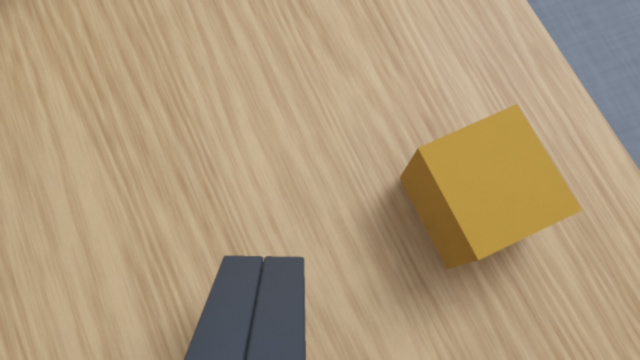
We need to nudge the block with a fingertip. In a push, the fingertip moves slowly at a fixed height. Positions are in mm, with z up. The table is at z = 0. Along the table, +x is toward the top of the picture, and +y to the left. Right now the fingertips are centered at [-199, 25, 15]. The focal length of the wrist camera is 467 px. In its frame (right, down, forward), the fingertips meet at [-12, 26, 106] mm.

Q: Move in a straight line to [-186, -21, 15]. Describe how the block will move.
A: It slides, and turns counterclockwise by about 20° (seen from above).
